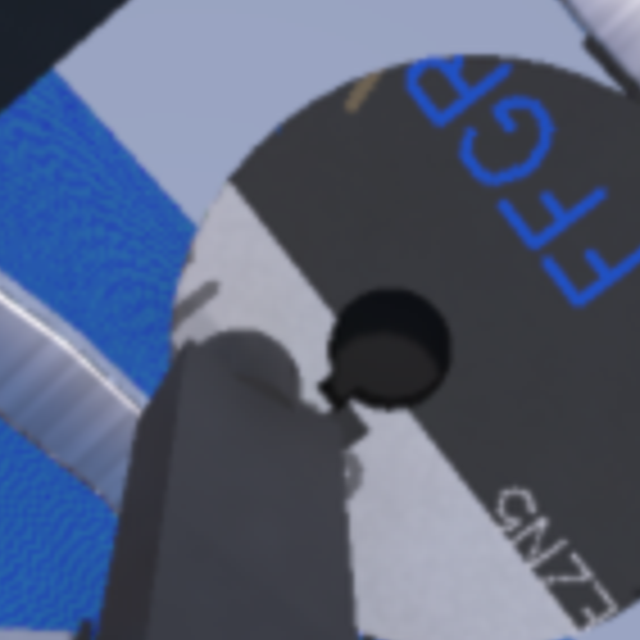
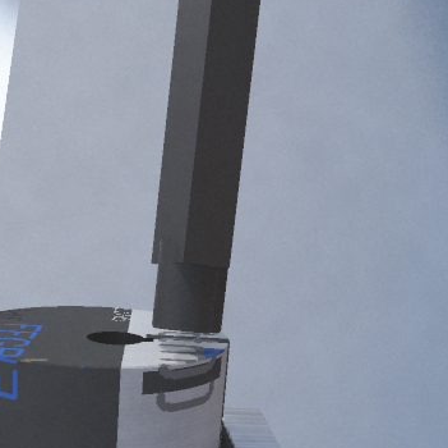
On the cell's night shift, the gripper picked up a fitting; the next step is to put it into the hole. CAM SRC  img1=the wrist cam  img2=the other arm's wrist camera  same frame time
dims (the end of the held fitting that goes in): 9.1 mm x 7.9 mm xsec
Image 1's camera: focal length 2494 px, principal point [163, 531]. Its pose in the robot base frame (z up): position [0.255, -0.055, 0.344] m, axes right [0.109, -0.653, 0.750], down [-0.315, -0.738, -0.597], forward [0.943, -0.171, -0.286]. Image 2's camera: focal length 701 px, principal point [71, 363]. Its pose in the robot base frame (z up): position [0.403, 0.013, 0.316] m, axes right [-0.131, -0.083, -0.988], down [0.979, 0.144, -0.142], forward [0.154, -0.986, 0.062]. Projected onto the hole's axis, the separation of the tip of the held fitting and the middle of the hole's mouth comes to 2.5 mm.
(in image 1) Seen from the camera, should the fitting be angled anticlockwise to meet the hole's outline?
No

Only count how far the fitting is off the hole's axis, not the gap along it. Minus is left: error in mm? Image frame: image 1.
-9.5 mm

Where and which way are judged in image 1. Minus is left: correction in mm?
9.5 mm

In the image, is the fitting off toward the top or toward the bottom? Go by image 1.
Bottom

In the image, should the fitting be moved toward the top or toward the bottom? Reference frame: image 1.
Top

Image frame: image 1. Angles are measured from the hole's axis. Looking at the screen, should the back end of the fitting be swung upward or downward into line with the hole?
upward
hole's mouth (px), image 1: [389, 349]
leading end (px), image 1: [240, 385]
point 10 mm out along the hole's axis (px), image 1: [385, 366]
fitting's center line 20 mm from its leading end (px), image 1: [235, 481]
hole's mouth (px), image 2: [115, 337]
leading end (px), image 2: [181, 330]
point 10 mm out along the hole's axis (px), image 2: [119, 266]
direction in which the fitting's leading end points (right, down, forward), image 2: [-0.09, 0.99, 0.10]
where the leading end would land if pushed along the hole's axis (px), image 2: [179, 348]
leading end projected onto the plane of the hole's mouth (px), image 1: [243, 381]

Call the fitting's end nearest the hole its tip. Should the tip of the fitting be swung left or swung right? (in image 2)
It should be swung right.

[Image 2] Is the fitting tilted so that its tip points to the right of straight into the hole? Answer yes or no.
no
